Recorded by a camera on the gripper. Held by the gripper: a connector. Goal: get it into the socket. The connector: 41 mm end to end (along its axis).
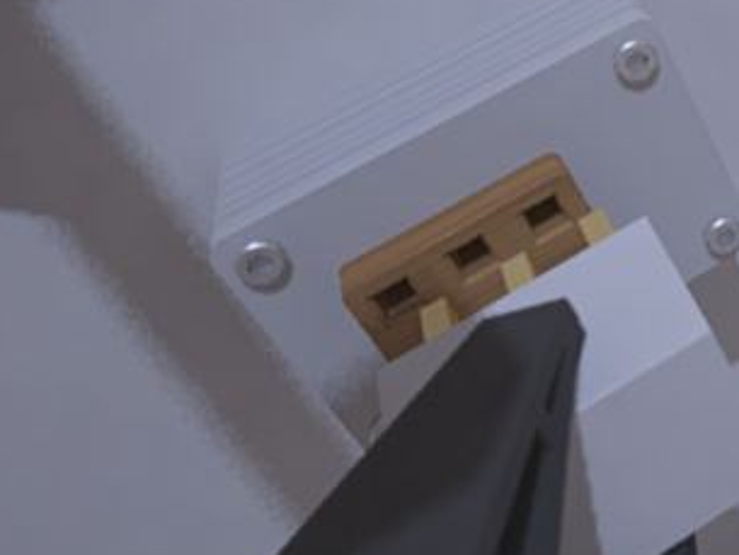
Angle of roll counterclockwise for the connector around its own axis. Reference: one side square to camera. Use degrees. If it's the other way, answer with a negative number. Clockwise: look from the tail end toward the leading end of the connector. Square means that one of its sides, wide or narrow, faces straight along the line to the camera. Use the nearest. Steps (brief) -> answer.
Across its leading end, its midline runs from (447, 349) to (623, 247)
Square to the camera, that would run from (440, 336) to (629, 260)
So it's rolled about 10° counterclockwise
Answer: +10

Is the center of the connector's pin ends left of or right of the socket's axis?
Right

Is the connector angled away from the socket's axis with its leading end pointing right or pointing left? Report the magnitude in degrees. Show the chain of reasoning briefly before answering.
Leading end at (537, 297)
30 mm back along its center line: (584, 431)
If it were straight, that would be at (584, 431)
The difference has a component of 0.0 px right
At about 8.79 px/mm, that's 0.0 / 8.79 = 0.0 mm
Its tail end leans asin(0.0 / 30) = 0° that way
Answer: 0°

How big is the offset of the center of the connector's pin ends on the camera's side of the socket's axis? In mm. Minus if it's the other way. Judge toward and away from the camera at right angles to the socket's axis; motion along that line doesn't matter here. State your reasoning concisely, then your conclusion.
Leading end at (537, 297), socket at (492, 288)
Gap along the axis ≈ 12.4 mm
Pushed straight in, it lands at (522, 253)
Its miss has a component of 22.7 px toward the camera
Scale that way ≈ 5.57 px/mm
Offset = 22.7 / 5.57 = 4.1 mm
Answer: +4.1
